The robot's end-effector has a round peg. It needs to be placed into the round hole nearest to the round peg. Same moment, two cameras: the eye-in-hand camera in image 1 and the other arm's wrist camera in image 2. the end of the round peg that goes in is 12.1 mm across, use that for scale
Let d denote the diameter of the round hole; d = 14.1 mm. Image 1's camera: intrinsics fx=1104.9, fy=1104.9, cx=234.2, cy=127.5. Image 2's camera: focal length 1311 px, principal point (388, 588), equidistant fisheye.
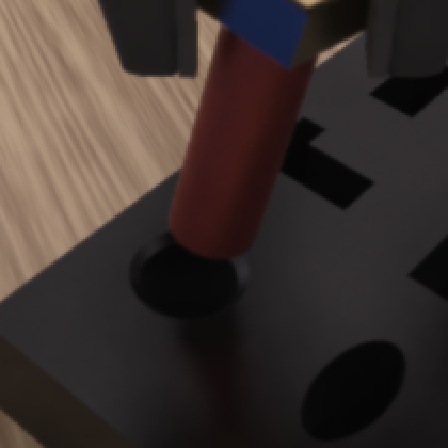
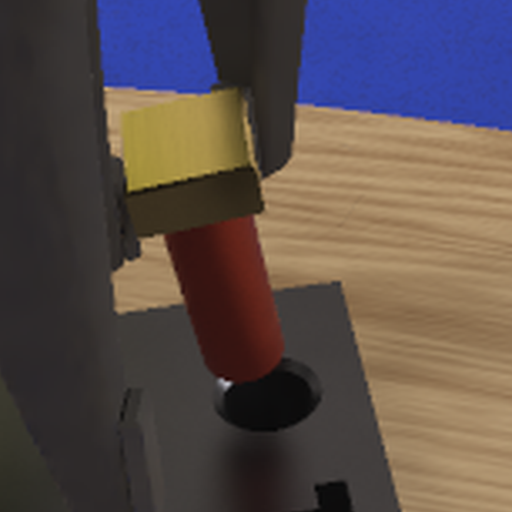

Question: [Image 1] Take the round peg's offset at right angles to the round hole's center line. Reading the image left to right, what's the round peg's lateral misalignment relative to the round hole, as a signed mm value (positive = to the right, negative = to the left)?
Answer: +2.8 mm

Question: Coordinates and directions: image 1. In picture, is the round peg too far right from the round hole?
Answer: Yes

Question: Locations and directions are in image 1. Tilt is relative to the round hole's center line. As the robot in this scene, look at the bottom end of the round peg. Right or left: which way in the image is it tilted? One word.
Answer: left

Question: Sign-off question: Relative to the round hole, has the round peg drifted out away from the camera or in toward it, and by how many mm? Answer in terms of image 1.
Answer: In toward the camera, 0.9 mm

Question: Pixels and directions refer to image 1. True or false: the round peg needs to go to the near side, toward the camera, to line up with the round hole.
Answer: False

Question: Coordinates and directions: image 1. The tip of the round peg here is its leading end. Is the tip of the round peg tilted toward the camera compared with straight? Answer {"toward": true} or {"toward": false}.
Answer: {"toward": true}

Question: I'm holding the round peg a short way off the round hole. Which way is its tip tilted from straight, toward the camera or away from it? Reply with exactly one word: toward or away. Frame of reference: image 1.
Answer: toward
